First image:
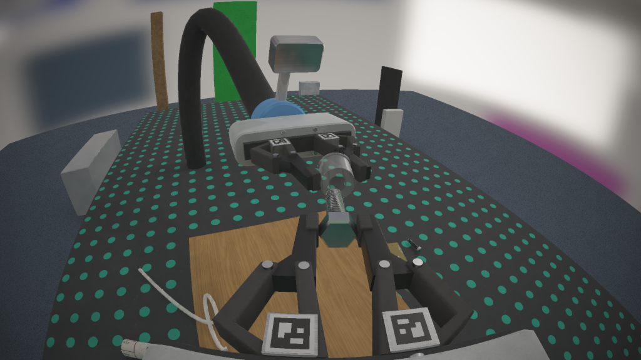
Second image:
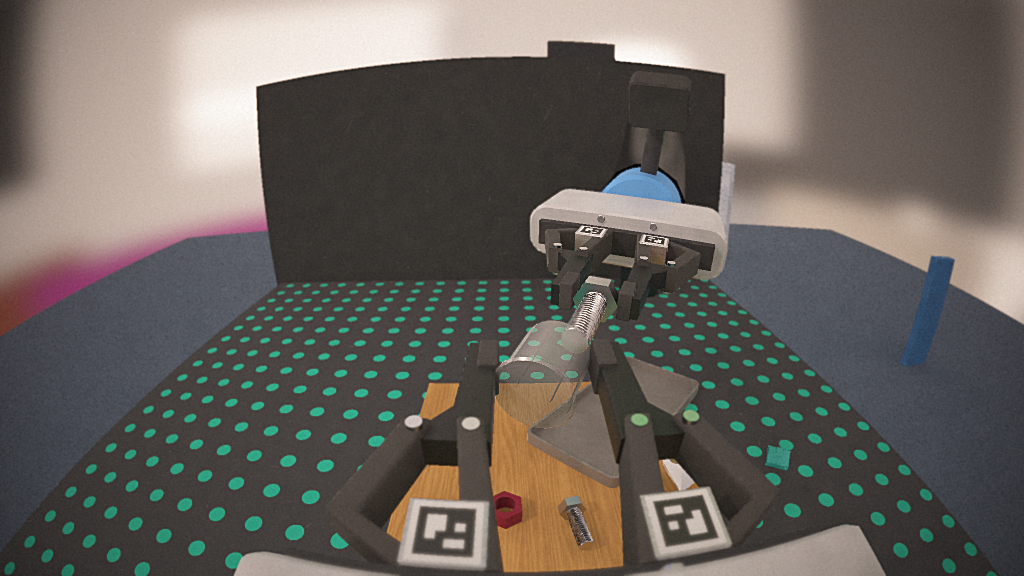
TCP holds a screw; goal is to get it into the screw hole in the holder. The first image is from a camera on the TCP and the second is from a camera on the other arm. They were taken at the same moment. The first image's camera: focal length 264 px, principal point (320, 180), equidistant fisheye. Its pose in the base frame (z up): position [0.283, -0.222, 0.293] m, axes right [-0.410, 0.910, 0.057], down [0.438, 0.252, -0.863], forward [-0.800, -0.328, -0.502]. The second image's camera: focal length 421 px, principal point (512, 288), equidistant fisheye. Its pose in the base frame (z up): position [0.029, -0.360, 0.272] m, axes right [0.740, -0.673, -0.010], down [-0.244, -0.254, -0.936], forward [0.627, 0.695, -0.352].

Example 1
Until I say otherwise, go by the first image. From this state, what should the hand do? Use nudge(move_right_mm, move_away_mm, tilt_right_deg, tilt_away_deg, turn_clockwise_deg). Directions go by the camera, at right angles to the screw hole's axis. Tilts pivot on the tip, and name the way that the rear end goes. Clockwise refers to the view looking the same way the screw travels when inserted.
nudge(3.7, -2.1, 1, 0, 0)
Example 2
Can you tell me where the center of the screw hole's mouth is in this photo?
(337, 183)
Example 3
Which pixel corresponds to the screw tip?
(334, 195)
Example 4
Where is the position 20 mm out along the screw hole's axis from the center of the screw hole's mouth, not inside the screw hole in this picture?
(340, 197)
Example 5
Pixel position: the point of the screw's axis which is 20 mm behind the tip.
(335, 211)
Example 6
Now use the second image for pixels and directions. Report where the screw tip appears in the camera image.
(574, 341)
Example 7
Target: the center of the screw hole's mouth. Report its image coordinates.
(557, 350)
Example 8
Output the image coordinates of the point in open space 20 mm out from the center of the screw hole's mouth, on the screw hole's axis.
(571, 324)
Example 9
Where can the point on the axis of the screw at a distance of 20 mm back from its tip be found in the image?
(587, 317)
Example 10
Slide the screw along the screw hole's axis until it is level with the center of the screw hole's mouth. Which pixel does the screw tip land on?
(565, 358)
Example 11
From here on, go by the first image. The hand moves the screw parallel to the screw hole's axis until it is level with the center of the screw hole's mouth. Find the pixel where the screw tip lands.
(332, 187)
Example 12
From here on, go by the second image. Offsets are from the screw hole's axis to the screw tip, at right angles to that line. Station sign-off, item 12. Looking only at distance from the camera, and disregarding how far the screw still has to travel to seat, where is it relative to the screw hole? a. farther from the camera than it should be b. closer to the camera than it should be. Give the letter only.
a
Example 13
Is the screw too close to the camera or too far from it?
Too far
